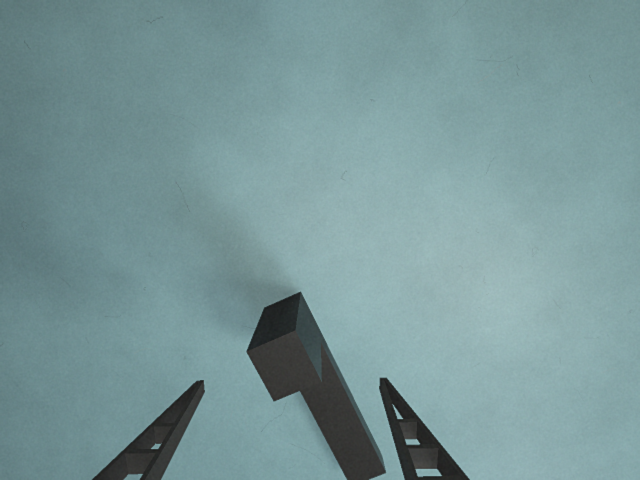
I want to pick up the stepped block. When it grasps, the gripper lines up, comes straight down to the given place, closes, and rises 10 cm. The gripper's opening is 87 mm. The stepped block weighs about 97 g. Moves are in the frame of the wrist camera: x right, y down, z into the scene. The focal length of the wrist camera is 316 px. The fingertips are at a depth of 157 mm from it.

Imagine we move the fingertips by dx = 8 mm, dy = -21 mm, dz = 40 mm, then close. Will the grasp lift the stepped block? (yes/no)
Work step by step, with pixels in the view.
Open fingertips: (240, 322) and (380, 320)
Their height above the table: 28 mm
Way in: clear.
The fingers overlap it by 31 mm from their tips.
Width at the pads: 31 mm
Once gripped, the pads press on it about 10° from head-on.
Weight: about 97 g
Center of mass: (313, 376), 48 mm horizontally from the middle of where it's gripped
The pads can hold that.
Answer: yes

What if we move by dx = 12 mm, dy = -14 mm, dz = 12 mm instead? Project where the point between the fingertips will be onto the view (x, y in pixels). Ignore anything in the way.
(316, 348)

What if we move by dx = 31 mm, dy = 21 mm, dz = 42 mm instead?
(346, 386)

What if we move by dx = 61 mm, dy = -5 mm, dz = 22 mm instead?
(403, 358)

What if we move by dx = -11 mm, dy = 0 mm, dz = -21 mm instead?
(261, 407)

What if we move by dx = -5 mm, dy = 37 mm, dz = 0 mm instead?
(282, 459)

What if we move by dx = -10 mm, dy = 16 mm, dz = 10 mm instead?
(274, 406)

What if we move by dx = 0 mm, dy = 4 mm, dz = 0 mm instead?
(292, 392)

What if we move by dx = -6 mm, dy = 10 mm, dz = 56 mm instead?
(290, 360)
